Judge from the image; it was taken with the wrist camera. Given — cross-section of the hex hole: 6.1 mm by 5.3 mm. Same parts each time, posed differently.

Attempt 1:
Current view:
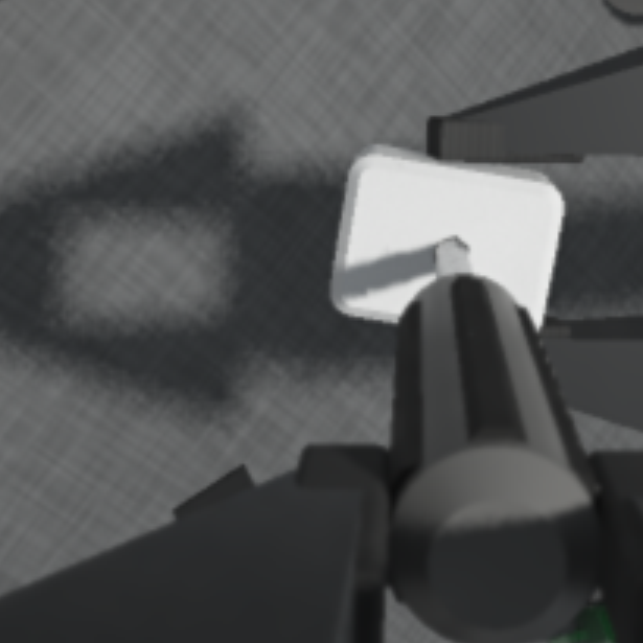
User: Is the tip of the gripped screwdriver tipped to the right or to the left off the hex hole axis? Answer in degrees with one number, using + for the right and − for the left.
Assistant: 0
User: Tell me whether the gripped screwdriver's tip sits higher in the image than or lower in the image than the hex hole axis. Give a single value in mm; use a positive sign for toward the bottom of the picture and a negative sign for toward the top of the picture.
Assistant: 0.0
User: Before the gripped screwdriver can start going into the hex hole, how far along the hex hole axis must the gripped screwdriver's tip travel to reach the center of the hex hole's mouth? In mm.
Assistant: Unclear when looking along the axis: roughly 0 to 6 mm. A look from the side would settle it.

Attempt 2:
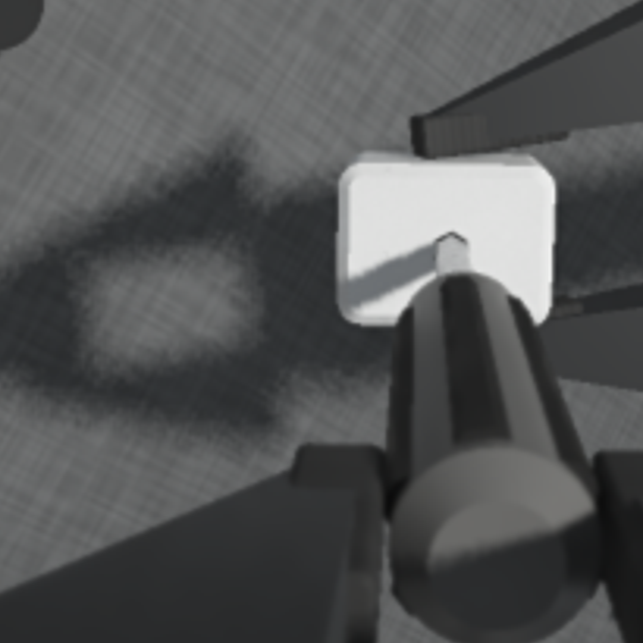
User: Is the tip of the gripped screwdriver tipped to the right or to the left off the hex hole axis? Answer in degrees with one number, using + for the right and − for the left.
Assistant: 0
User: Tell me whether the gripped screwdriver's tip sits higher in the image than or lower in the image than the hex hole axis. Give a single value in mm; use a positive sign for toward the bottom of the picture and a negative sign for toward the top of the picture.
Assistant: 0.0
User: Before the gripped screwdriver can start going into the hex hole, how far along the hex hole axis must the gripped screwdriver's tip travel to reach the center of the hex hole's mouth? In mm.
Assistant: Unclear when looking along the axis: roughly 0 to 7 mm. A look from the side would settle it.

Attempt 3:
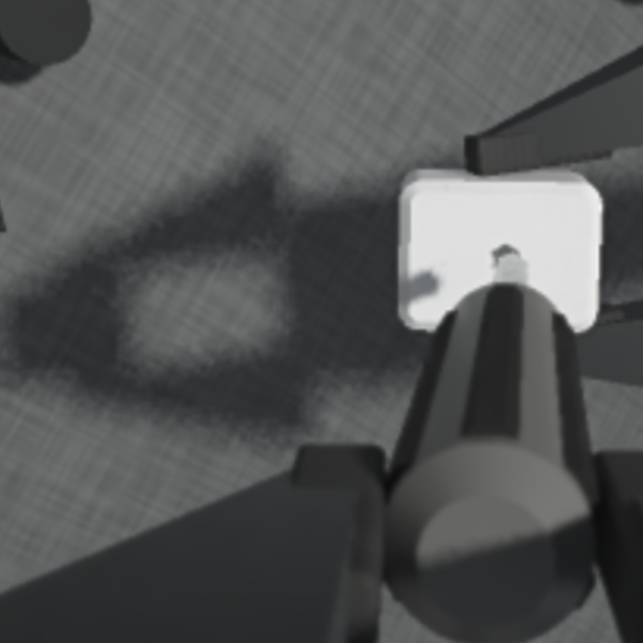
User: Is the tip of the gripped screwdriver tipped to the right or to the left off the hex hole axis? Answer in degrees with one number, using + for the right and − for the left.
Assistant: 5
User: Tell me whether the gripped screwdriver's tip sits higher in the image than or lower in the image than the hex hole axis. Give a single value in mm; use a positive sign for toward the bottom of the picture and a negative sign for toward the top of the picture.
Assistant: -2.3
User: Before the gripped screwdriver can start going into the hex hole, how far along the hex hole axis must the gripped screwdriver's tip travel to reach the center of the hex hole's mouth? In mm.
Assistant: Unclear when looking along the axis: roughly 0 to 25 mm. A look from the side would settle it.

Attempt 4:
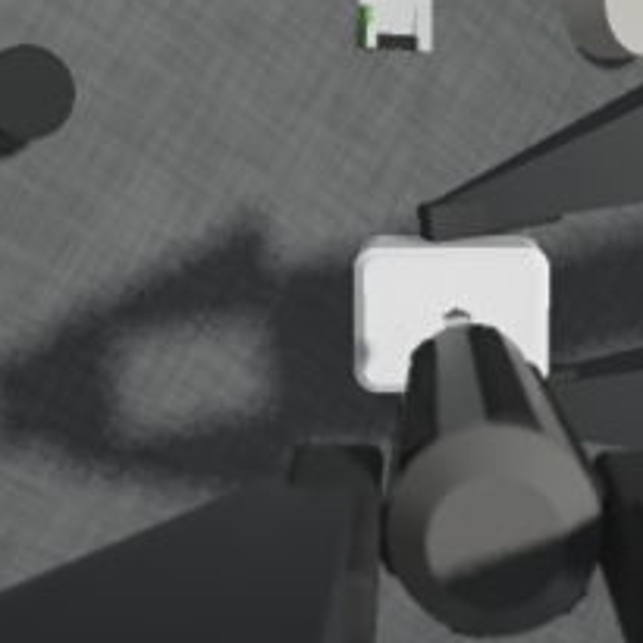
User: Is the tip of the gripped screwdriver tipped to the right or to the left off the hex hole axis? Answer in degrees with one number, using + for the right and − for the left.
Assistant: 0
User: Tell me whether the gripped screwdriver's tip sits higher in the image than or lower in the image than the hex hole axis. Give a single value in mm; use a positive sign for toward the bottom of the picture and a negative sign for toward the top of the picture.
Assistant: -3.3
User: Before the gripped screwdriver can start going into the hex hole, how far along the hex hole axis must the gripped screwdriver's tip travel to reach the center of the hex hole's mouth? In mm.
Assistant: Unclear when looking along the axis: roughly 5 to 32 mm. A look from the side would settle it.

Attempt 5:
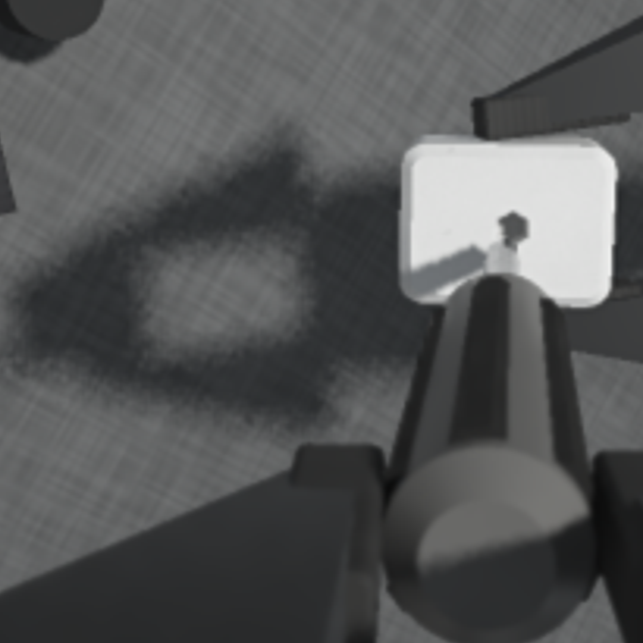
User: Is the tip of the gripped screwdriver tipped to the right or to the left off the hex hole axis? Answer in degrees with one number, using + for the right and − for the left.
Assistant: 2
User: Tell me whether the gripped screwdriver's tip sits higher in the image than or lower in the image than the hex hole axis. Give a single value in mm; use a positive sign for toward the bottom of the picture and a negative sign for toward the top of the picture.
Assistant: 3.2
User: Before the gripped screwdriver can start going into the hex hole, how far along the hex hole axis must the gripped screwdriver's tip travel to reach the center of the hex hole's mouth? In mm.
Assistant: Unclear when looking along the axis: roughly 0 to 11 mm. A look from the side would settle it.

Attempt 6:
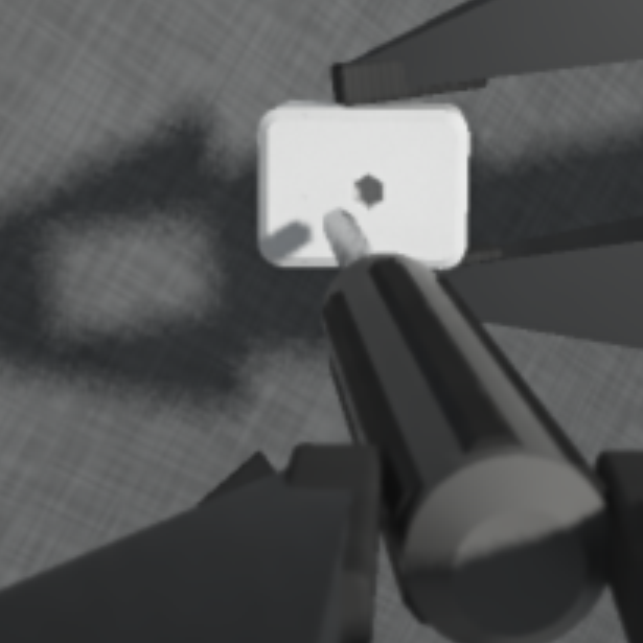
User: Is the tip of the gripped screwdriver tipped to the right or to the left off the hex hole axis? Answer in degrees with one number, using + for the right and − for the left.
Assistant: -9
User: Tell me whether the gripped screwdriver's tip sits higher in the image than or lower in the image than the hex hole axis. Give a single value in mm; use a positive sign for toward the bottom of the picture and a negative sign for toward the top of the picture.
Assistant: 3.7
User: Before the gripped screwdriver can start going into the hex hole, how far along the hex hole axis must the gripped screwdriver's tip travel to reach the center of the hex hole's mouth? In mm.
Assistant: Unclear when looking along the axis: roughly 0 to 16 mm. A look from the side would settle it.

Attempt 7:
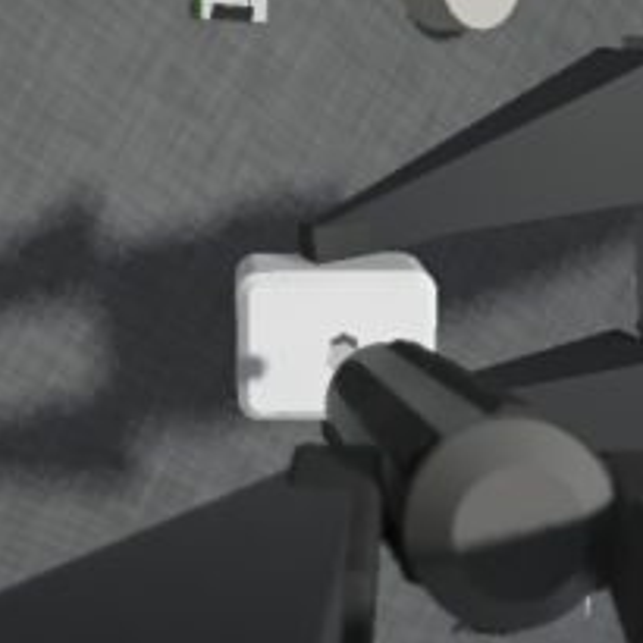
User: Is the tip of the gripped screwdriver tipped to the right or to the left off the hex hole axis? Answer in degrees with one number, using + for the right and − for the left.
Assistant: 0
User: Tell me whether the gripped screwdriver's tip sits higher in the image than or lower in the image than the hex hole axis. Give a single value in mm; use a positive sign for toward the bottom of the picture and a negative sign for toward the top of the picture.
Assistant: -3.5
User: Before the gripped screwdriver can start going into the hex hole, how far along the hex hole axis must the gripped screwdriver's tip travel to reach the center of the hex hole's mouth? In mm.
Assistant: Unclear when looking along the axis: roughly 0 to 26 mm. A look from the side would settle it.

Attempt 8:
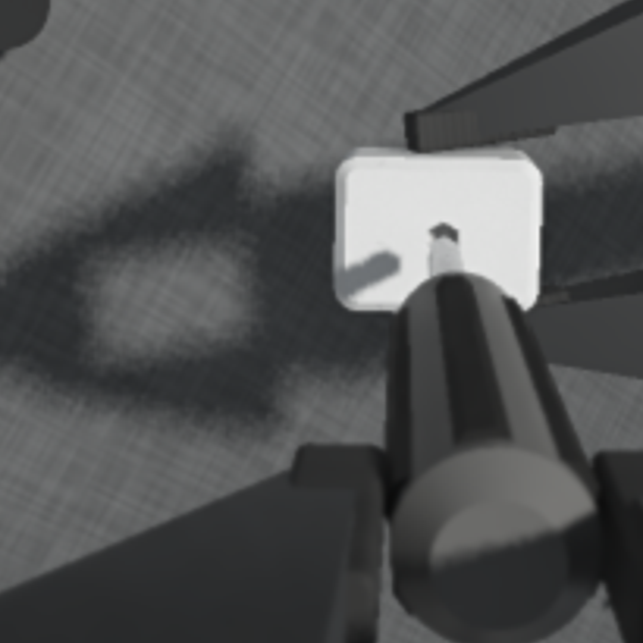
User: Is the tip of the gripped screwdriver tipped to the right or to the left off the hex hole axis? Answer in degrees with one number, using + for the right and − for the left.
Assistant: -1
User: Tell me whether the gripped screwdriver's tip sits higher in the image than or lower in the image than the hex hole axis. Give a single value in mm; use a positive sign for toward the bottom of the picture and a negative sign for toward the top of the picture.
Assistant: 0.0
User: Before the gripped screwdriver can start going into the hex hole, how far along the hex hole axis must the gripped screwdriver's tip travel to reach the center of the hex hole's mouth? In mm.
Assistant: Unclear when looking along the axis: roughly 0 to 19 mm. A look from the side would settle it.
